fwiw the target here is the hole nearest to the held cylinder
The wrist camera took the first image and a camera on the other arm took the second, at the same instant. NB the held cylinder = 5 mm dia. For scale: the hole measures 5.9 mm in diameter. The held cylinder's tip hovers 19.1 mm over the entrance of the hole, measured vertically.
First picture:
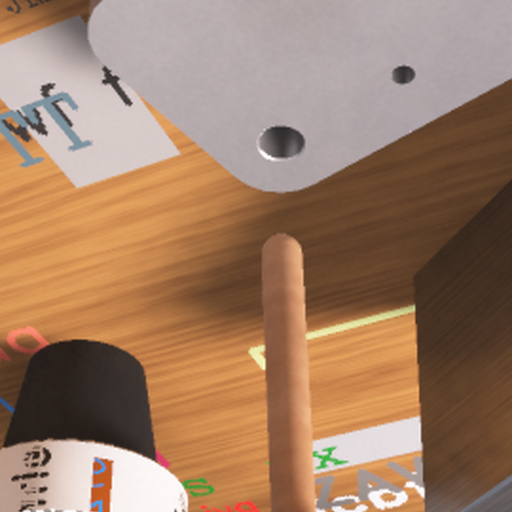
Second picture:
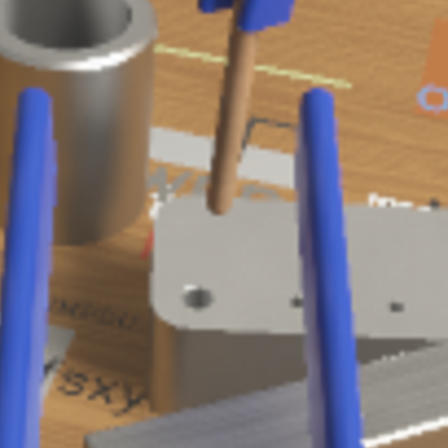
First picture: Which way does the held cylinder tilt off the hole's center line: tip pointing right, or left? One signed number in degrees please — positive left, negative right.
2

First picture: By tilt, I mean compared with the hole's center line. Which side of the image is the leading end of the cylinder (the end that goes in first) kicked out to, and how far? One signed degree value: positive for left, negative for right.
2°

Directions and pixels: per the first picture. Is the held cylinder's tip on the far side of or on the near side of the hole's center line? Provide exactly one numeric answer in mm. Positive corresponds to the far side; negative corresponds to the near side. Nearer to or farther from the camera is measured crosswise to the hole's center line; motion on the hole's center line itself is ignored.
-3.8

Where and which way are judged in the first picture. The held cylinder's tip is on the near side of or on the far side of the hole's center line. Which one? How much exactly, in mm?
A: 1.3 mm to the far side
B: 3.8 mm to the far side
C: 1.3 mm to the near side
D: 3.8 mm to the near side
D
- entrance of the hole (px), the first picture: (281, 144)
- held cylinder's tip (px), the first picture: (280, 239)
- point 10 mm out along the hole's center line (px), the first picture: (280, 203)
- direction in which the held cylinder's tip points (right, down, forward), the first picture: [-0.04, -0.89, 0.46]
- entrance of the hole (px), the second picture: (197, 297)
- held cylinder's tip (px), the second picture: (217, 211)
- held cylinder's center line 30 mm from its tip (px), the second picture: (237, 80)
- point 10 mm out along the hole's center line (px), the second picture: (200, 258)
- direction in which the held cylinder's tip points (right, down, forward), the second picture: [-0.10, 0.79, 0.60]
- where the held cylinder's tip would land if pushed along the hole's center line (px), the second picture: (209, 287)
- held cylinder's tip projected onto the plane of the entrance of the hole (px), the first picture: (281, 122)

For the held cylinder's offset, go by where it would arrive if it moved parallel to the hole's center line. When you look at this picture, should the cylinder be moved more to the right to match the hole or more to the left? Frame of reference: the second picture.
left

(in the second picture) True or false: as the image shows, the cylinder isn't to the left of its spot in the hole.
True
